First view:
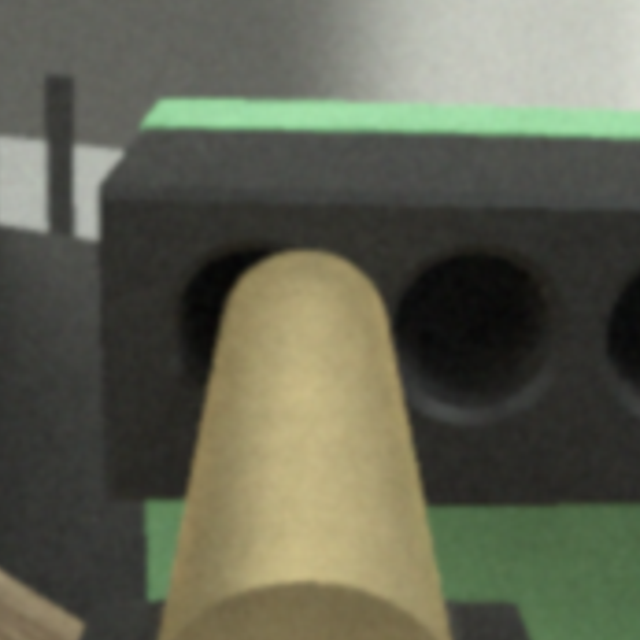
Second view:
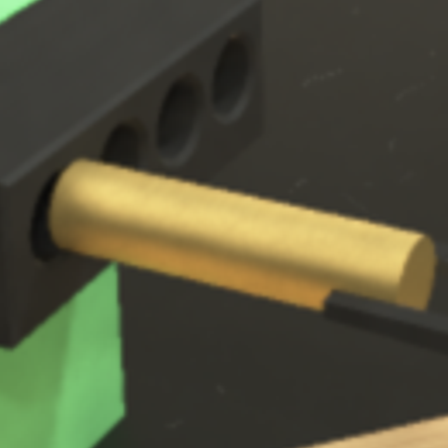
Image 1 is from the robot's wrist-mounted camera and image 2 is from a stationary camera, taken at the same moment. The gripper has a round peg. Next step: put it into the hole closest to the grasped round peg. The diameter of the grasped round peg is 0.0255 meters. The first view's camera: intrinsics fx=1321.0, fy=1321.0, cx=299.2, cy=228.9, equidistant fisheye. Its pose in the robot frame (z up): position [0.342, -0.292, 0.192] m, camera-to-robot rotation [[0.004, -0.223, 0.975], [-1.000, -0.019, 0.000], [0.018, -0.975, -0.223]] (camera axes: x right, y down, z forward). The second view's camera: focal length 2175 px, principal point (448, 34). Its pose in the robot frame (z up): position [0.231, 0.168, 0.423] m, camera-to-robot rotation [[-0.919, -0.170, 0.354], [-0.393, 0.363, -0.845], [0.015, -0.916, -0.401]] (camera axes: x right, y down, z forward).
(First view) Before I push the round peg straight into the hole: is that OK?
No. Move the round peg 7.6 mm to the left and 0.8 mm away from the viewer. Then guide it straight in.
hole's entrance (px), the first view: (255, 332)
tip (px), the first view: (304, 330)
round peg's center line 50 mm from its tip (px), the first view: (304, 455)
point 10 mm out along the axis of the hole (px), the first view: (253, 352)
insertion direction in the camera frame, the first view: [0.00, -0.22, 0.97]
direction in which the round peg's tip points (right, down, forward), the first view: [0.00, -0.22, 0.97]
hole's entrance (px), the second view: (59, 217)
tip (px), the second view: (74, 204)
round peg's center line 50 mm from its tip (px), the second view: (230, 240)
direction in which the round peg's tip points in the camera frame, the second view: [-0.92, -0.17, 0.35]
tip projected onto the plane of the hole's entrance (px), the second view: (74, 204)
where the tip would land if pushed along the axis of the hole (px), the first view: (304, 330)
